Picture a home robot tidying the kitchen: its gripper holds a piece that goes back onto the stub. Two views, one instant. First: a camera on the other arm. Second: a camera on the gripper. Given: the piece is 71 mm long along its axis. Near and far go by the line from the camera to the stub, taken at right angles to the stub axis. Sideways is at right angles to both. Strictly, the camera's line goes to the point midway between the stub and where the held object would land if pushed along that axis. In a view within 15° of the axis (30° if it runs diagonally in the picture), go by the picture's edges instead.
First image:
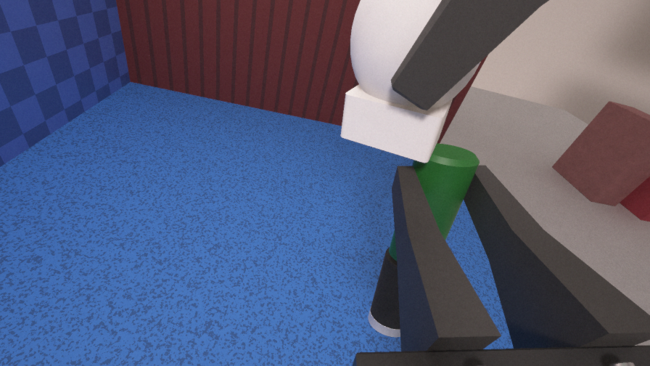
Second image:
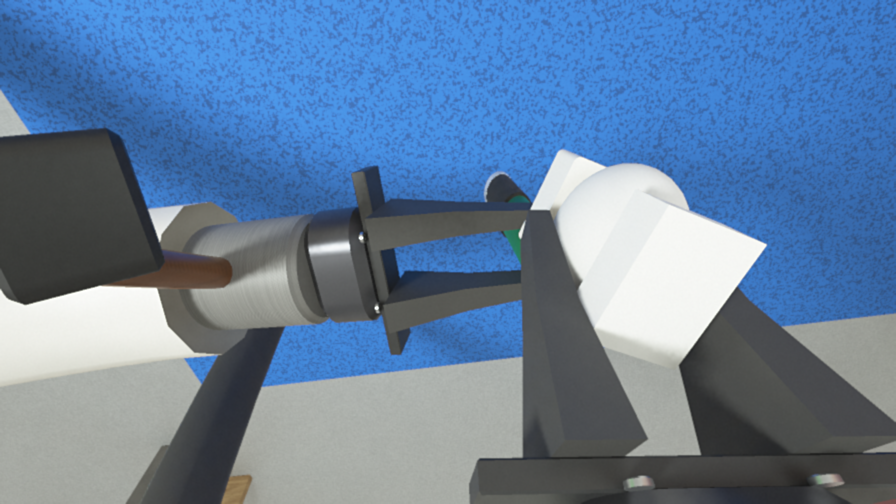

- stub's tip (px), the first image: (448, 151)
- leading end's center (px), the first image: (391, 136)
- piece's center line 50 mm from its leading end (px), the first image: (422, 2)
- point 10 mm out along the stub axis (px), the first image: (456, 129)
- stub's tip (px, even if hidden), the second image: (547, 262)
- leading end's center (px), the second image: (569, 206)
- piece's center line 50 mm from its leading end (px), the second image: (628, 257)
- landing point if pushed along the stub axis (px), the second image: (569, 206)
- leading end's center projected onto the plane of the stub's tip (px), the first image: (390, 138)
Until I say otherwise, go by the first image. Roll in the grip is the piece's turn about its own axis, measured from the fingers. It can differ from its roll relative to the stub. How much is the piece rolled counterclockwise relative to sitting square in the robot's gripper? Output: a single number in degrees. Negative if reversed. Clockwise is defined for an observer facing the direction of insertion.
-19.9
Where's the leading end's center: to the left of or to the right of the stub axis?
left
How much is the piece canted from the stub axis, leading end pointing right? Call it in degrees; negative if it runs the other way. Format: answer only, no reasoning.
-1.3
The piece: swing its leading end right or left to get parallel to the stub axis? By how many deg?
right, 1.3 degrees
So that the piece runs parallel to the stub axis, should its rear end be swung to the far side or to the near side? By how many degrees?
near side, 0.6 degrees
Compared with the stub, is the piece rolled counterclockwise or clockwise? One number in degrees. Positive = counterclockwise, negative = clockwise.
-13.2
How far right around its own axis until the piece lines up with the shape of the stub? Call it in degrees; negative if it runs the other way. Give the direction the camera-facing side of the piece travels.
13.2
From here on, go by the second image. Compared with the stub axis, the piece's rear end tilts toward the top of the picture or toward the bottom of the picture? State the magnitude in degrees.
down, 1.4 degrees
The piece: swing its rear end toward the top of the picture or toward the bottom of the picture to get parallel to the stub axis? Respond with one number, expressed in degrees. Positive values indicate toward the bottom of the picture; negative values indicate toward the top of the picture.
-1.4
